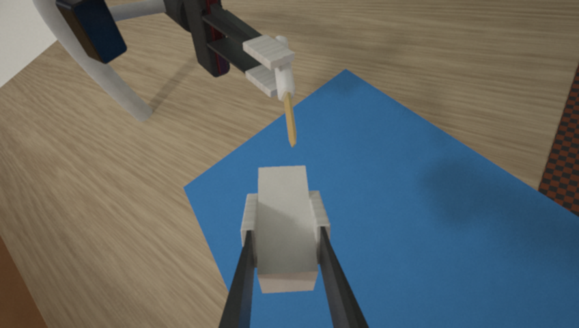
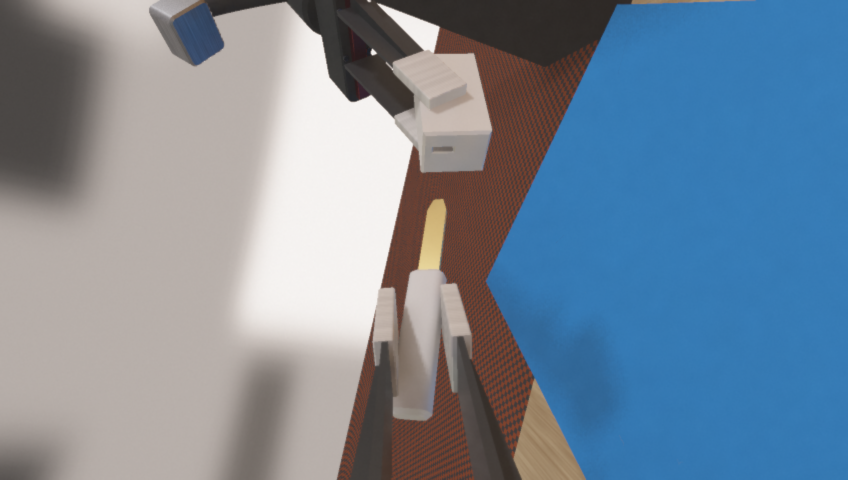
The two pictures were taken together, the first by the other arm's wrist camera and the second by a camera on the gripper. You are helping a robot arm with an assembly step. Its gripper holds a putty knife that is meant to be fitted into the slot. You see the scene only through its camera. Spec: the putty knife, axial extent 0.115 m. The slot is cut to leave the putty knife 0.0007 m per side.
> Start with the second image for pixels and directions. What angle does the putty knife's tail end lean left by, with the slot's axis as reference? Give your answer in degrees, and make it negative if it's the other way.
11
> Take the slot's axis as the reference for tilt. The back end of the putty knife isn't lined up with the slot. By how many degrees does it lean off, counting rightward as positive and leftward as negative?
-11°
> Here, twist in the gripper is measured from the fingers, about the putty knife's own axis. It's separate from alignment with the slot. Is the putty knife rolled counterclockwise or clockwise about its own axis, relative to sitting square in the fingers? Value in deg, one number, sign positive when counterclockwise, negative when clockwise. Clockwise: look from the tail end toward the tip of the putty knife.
15
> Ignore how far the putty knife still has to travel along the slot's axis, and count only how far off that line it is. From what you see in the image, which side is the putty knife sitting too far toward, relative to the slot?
The left
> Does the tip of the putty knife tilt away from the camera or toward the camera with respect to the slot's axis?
Away
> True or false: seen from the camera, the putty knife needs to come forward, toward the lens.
True
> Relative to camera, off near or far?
Far
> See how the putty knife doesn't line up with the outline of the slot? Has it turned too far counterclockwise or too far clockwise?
counterclockwise
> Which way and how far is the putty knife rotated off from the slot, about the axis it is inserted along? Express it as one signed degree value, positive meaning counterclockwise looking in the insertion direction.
+18°
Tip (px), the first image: [293, 145]
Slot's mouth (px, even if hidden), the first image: [277, 175]
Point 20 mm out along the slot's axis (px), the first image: [276, 154]
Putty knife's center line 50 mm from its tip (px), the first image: [286, 95]
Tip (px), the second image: [438, 200]
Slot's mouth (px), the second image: [443, 150]
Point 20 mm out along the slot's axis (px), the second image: [447, 177]
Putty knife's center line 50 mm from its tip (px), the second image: [428, 276]
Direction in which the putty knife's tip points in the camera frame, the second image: [0.13, -0.81, 0.57]
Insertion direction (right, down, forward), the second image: [-0.07, -0.85, 0.52]
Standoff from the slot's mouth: 24.7 mm
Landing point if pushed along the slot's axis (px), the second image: [434, 167]
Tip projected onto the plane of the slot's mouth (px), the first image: [296, 171]
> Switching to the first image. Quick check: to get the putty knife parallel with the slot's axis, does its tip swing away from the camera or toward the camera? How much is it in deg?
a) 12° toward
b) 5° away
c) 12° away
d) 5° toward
a
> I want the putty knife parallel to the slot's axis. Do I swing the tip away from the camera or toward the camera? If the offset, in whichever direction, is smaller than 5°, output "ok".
Toward
